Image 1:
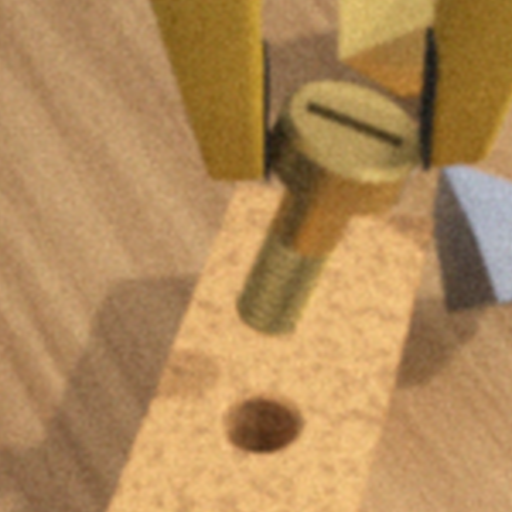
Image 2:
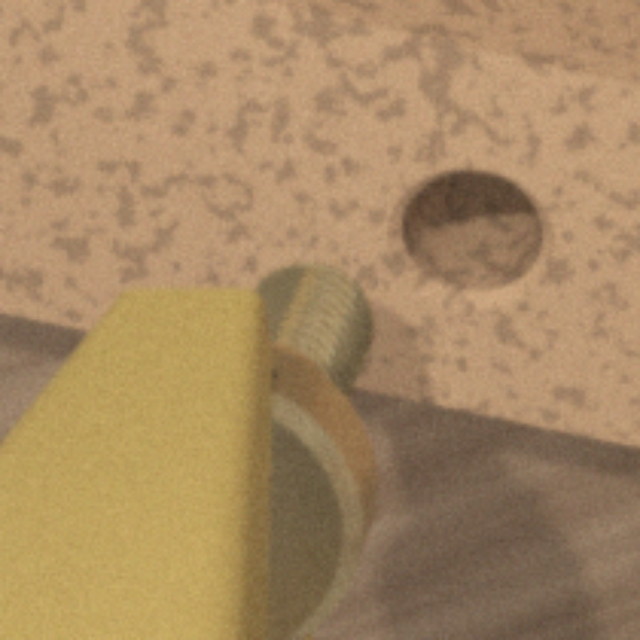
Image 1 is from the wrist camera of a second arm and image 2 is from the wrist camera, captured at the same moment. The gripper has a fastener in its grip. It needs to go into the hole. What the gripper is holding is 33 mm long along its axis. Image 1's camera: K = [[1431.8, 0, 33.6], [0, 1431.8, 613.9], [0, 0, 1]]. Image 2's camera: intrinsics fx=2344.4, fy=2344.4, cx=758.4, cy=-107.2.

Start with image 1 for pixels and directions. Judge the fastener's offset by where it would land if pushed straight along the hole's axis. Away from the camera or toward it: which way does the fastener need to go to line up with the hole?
toward
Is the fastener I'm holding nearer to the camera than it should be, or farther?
It's farther than it should be.
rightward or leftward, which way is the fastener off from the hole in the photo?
leftward
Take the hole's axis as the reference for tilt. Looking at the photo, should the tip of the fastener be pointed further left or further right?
It should be pointed further right.
